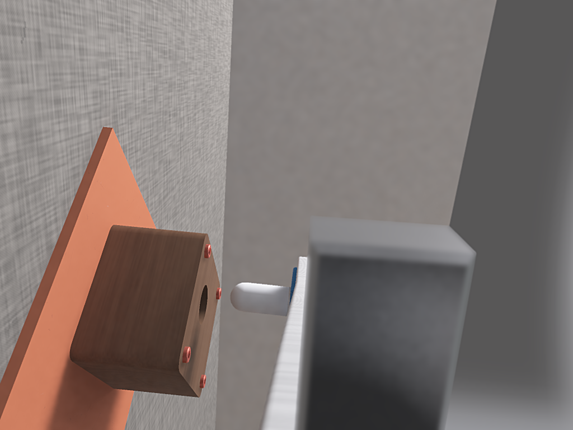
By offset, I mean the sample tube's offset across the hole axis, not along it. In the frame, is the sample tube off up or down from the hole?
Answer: up
